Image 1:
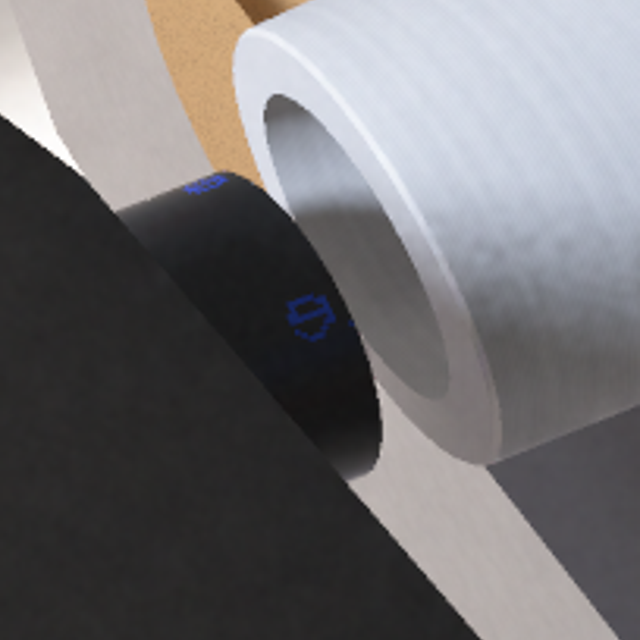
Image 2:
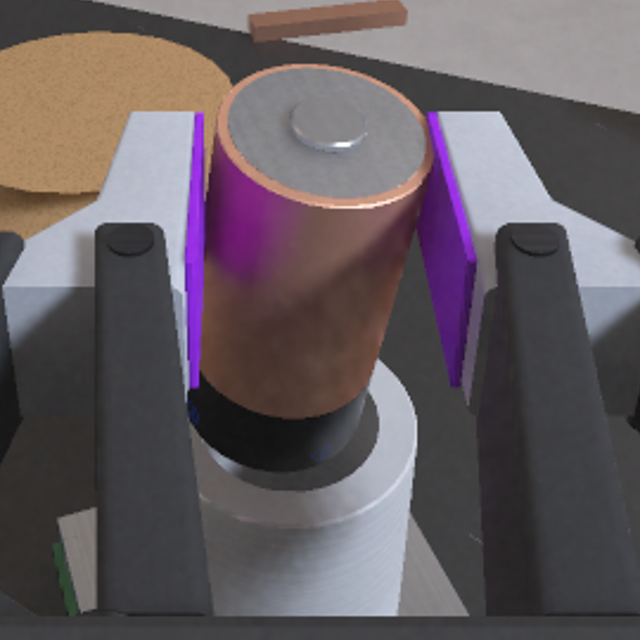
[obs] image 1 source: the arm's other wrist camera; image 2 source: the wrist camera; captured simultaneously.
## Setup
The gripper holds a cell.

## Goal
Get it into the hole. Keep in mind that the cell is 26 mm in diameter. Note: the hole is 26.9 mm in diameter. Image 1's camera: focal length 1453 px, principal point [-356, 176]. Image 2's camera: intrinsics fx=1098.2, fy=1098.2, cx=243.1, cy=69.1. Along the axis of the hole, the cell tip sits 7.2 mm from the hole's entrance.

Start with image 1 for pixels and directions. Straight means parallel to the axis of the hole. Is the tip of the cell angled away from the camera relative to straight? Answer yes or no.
yes
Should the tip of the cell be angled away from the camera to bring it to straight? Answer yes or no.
no
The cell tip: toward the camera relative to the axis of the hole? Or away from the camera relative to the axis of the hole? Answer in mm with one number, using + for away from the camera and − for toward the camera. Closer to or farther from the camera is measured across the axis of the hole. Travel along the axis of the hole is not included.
-0.5
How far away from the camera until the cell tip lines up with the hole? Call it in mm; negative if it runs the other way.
0.5
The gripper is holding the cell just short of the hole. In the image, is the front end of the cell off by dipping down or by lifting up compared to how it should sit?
down
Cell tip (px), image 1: [286, 320]
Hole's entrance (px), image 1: [350, 245]
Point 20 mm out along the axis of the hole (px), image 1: [114, 346]
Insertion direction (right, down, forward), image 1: [0.89, -0.43, -0.15]
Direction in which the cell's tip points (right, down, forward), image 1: [0.93, -0.36, -0.01]
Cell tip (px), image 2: [271, 393]
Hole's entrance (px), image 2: [288, 417]
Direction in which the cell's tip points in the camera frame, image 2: [-0.11, 0.80, 0.59]
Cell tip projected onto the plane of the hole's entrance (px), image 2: [270, 428]
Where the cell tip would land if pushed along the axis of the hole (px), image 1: [373, 283]
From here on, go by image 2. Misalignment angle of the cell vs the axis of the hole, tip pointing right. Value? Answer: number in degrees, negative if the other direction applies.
-7
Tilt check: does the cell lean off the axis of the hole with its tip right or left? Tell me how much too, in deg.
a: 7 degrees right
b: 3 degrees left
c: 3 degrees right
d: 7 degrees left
d
